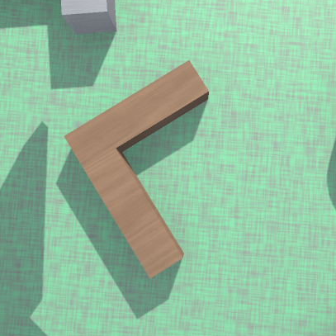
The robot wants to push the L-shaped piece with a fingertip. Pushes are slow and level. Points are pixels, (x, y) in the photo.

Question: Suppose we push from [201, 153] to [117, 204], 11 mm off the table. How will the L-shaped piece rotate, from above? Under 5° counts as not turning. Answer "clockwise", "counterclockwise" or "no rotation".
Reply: clockwise

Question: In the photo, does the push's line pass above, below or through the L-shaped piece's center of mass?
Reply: Below it

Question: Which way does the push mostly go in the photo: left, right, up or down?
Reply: left
